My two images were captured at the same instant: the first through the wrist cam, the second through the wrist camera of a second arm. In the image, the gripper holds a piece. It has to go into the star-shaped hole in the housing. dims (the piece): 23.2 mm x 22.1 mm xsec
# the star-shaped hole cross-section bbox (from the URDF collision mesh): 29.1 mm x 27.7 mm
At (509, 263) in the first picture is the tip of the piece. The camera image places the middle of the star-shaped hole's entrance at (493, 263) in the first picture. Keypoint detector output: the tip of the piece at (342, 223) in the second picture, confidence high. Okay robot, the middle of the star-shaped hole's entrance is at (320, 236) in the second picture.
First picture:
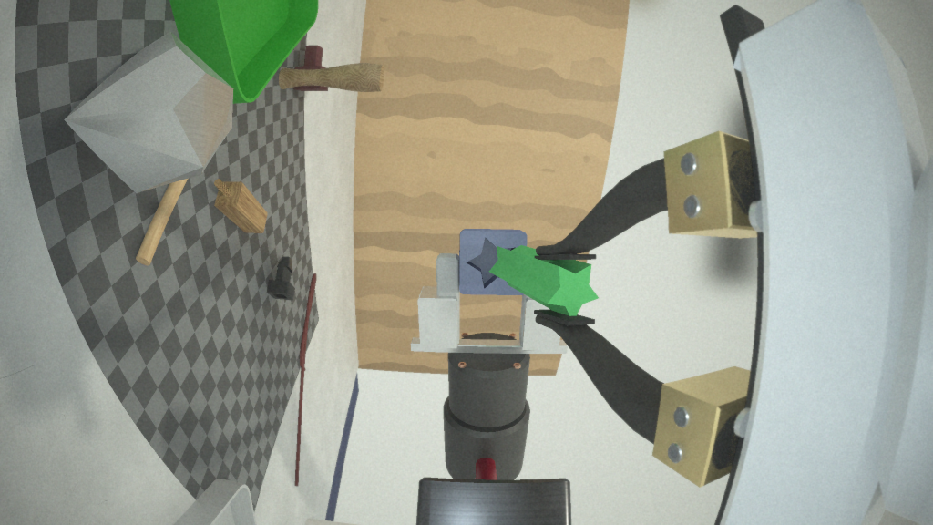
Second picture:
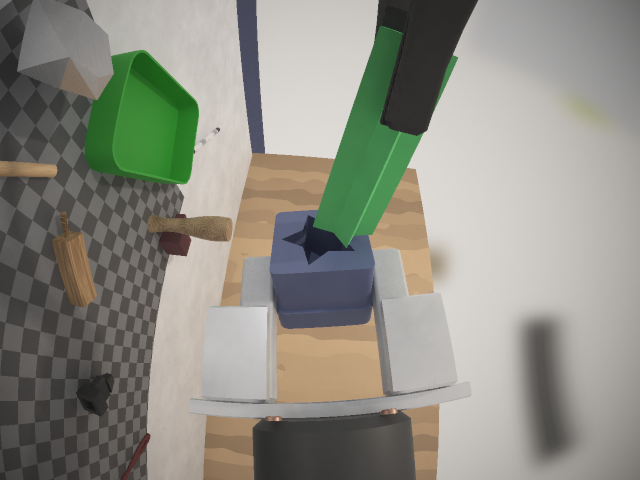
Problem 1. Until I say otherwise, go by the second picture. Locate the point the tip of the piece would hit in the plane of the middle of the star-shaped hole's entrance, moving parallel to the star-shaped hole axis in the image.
(342, 235)

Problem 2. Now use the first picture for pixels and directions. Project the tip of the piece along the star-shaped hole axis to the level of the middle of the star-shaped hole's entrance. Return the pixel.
(508, 262)

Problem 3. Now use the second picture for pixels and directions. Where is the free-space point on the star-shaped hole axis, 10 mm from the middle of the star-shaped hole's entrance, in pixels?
(319, 216)

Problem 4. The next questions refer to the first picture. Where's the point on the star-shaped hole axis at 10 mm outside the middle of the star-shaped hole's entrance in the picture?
(493, 264)

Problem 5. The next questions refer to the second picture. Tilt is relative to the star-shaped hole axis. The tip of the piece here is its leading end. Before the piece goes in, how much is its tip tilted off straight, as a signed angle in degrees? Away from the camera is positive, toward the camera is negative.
+4°

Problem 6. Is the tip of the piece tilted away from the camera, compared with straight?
Yes

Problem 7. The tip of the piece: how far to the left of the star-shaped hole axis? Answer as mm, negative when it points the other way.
-8.4

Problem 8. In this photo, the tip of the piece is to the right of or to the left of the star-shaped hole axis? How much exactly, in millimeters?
Right, 8.4 mm

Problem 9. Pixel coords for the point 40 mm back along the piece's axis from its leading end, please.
(380, 129)

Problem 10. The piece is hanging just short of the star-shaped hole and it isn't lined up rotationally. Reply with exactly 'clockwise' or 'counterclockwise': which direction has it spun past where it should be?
counterclockwise

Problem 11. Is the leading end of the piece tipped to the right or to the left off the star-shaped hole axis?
Left

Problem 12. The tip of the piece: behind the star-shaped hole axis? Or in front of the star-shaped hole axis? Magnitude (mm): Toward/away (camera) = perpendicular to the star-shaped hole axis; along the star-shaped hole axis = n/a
Behind, 0.8 mm

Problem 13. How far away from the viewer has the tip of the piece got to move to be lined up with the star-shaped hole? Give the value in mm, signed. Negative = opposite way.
-0.8

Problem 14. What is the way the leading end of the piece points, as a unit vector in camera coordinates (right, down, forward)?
[-0.25, 0.67, 0.70]

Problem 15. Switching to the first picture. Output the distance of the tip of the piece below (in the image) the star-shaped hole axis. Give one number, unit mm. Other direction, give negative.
-0.2

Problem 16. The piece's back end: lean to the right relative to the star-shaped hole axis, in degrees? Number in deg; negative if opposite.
17

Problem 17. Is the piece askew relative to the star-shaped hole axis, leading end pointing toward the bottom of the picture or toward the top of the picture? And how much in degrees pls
Up, 4°

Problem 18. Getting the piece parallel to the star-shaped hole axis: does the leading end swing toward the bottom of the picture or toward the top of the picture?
Down
